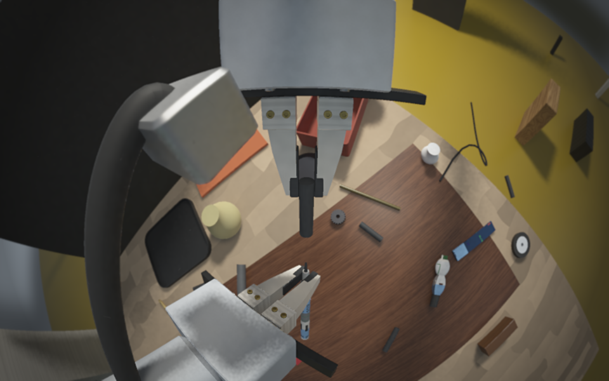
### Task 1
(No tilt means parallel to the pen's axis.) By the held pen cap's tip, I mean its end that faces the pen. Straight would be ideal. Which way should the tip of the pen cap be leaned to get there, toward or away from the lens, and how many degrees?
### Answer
Toward the lens, 9°
